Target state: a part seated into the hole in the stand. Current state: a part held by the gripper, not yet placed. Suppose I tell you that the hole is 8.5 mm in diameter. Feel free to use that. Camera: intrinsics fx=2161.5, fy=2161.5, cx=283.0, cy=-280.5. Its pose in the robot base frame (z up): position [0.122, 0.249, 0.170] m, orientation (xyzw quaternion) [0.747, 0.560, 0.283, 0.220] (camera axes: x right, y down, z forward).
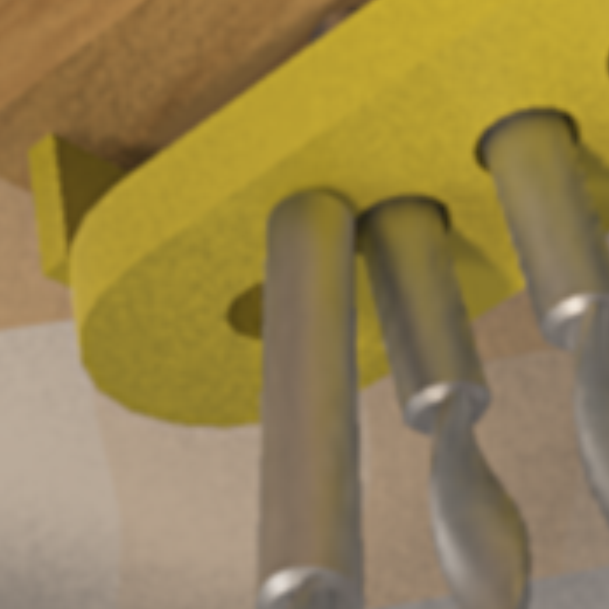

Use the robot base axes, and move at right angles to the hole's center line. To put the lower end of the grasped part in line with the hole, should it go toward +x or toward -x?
+x
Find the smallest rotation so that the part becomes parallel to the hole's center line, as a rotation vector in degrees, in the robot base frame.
[-7, 17, 0]
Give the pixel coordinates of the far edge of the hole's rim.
[284, 337]
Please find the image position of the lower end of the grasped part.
[309, 221]
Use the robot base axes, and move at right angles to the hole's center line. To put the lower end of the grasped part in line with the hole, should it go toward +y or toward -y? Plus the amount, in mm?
-y, 5 mm
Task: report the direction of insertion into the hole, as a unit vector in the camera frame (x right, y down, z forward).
[-0.18, -0.65, 0.74]
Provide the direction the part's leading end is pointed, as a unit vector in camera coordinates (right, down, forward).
[0.01, -0.43, 0.90]
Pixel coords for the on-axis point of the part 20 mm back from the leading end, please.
[310, 410]
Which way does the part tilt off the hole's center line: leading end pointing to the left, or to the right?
right
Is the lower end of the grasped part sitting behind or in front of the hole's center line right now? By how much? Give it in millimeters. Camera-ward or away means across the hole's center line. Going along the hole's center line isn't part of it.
in front, 12 mm
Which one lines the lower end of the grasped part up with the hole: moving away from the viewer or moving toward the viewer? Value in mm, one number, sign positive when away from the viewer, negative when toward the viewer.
+12
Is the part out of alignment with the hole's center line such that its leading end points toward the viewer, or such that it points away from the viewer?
away
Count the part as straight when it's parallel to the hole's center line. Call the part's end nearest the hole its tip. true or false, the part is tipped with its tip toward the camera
false
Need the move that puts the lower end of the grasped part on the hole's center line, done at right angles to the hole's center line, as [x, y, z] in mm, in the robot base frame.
[11.6, -4.9, 0.0]
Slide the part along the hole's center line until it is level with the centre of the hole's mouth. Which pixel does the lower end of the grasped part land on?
[307, 210]
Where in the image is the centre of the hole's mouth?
[277, 308]
